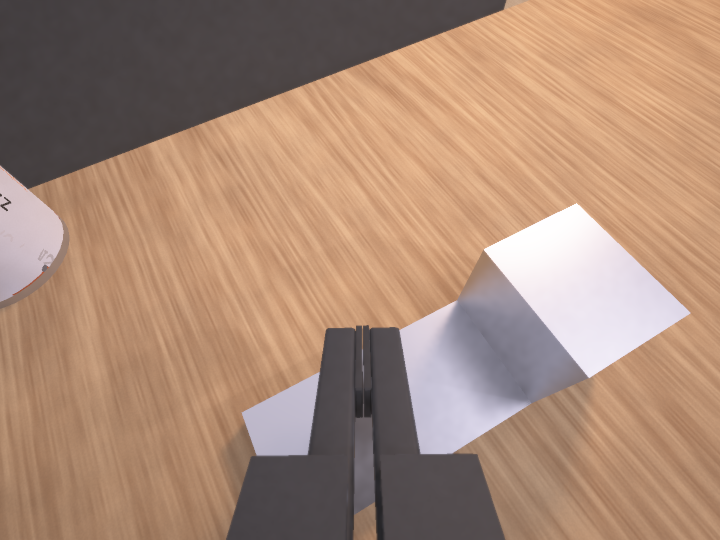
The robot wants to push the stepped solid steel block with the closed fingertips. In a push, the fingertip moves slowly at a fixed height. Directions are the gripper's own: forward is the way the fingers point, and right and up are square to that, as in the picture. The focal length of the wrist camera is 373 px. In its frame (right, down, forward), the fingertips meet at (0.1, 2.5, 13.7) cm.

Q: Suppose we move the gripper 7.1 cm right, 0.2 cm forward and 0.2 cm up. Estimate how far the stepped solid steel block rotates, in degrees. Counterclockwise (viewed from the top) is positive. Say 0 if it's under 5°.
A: 0
